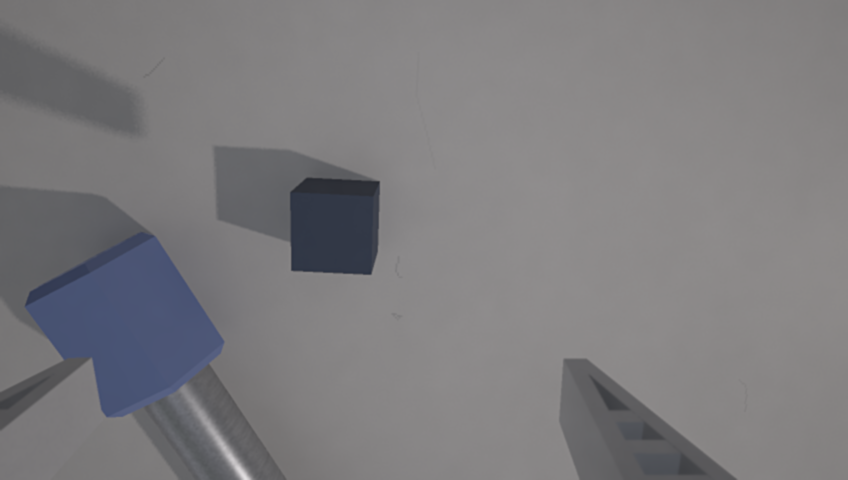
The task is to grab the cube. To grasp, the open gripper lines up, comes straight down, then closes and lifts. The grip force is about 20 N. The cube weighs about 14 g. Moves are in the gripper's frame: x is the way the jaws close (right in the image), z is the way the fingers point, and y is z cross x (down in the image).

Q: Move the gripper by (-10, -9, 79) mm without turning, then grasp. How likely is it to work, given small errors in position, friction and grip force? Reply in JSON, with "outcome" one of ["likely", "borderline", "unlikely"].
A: {"outcome": "likely"}

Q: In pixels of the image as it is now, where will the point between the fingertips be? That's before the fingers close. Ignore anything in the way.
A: (337, 229)

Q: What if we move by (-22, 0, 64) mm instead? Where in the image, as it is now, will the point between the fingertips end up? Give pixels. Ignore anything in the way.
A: (289, 274)
